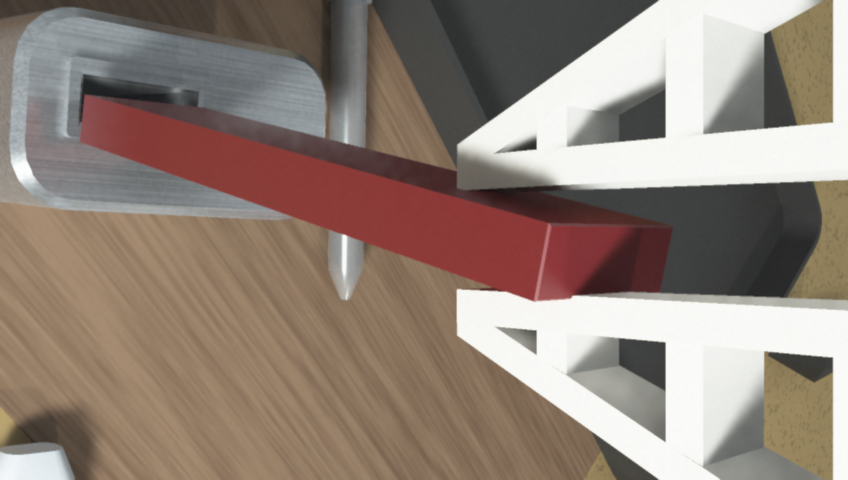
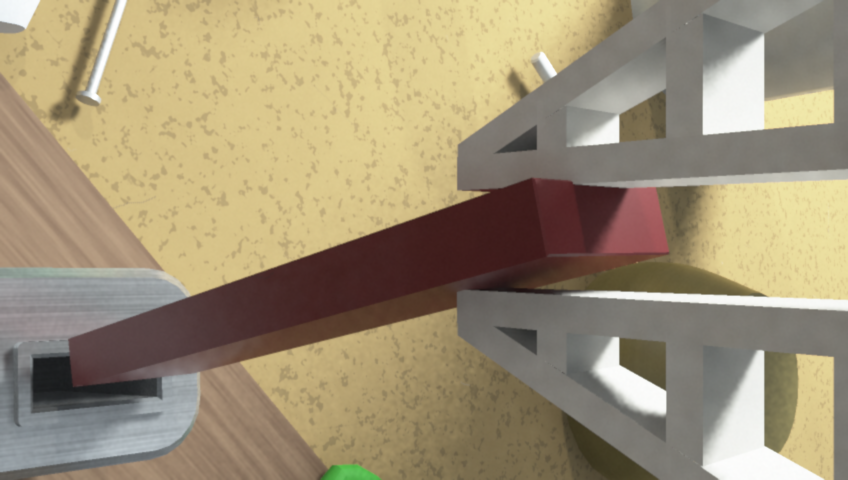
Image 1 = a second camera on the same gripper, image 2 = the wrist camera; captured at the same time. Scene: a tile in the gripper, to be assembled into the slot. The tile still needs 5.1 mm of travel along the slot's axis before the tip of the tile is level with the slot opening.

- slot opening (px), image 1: x=144, y=106
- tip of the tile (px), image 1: x=143, y=123
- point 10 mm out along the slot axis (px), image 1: x=177, y=105
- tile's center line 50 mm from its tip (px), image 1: x=351, y=185
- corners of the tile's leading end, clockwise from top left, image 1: x=84, y=94, x=202, y=107, x=197, y=150, x=79, y=141
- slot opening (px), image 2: x=99, y=378
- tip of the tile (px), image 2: x=132, y=357
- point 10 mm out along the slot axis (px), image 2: x=132, y=379
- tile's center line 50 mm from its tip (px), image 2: x=344, y=295
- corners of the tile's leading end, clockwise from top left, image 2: x=67, y=339, x=186, y=330, x=192, y=373, x=72, y=387
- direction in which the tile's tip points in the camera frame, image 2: [-0.70, 0.23, 0.68]
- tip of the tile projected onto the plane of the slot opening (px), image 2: x=115, y=357
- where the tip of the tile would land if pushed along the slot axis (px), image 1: x=127, y=123
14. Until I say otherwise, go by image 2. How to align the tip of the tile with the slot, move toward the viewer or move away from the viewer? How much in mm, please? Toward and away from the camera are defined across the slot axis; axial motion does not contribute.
toward, 2.5 mm
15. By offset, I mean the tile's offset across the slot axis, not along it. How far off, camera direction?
2.5 mm too far from the camera.
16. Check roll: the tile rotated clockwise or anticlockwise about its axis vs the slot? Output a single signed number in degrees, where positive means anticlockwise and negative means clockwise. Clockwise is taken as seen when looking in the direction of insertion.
1
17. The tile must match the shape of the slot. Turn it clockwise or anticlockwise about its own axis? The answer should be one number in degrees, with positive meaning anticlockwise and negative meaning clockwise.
-1
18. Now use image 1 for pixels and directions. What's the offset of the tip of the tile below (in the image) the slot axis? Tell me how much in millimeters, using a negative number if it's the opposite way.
2.7
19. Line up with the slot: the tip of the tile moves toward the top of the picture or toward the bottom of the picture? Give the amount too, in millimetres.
up, 2.7 mm
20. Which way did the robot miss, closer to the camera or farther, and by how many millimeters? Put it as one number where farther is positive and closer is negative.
-3.2 mm
